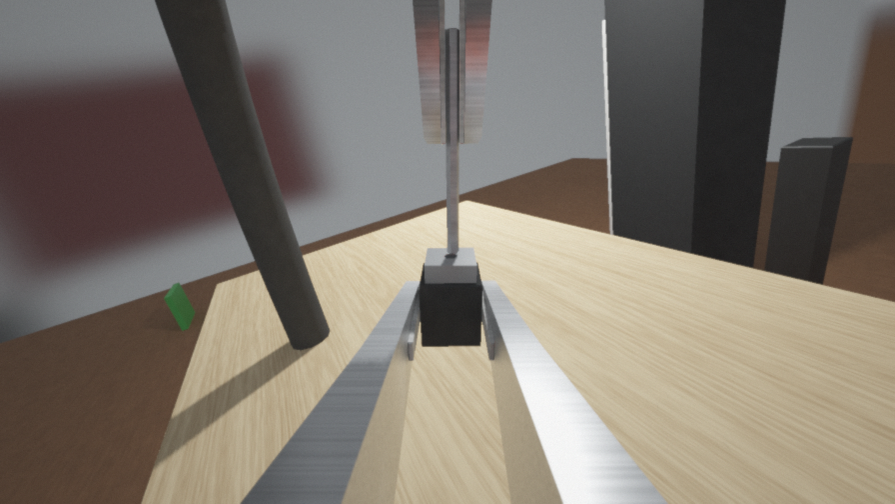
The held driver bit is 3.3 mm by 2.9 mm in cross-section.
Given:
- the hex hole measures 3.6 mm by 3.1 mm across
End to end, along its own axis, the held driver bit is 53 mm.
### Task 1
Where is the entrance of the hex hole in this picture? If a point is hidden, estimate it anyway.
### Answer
[450, 256]
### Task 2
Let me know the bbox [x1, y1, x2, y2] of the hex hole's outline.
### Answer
[444, 253, 456, 258]
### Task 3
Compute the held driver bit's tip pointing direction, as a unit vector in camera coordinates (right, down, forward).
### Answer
[0.01, 0.93, 0.37]
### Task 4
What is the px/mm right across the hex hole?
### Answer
3.7
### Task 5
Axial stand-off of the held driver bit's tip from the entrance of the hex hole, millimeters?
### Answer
1 mm
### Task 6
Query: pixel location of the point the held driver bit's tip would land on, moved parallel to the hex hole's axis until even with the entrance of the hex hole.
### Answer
[452, 253]
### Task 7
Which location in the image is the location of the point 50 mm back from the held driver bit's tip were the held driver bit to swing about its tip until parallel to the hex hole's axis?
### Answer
[451, 44]
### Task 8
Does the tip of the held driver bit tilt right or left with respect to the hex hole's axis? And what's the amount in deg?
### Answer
0°
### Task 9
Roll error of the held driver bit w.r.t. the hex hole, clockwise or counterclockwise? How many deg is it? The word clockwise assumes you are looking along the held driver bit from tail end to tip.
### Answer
Unclear from this view: somewhere between 22° clockwise and 17° counterclockwise. I'd look again from closer, or from another side.
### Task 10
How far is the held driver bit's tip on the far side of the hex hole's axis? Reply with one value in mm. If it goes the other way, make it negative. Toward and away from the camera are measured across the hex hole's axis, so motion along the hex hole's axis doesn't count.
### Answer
2
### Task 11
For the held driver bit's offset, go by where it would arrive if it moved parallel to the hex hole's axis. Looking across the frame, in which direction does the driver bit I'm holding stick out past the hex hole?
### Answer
To the right.
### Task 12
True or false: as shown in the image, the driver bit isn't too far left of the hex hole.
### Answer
True
